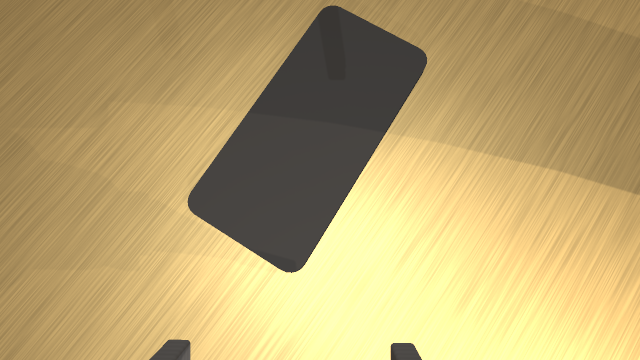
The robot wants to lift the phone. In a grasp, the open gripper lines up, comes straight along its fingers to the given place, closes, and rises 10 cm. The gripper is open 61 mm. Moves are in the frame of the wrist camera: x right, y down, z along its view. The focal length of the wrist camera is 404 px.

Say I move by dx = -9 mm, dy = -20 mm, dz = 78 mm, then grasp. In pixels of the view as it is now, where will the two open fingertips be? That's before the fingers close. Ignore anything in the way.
(223, 244) and (345, 246)

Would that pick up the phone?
No

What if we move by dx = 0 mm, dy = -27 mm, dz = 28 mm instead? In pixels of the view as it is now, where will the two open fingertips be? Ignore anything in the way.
(214, 249) and (377, 251)

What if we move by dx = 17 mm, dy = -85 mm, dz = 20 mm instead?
(255, 89) and (427, 90)

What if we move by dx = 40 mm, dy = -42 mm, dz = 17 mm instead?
(319, 212) and (495, 214)

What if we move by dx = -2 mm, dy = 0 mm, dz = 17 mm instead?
(199, 331) and (374, 333)

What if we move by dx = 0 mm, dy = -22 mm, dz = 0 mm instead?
(190, 281) and (390, 284)

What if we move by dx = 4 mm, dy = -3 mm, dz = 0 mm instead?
(203, 343) and (402, 346)

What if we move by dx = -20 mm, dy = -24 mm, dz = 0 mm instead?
(126, 273) and (325, 275)

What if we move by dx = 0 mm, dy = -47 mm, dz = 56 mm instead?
(231, 191) and (368, 193)
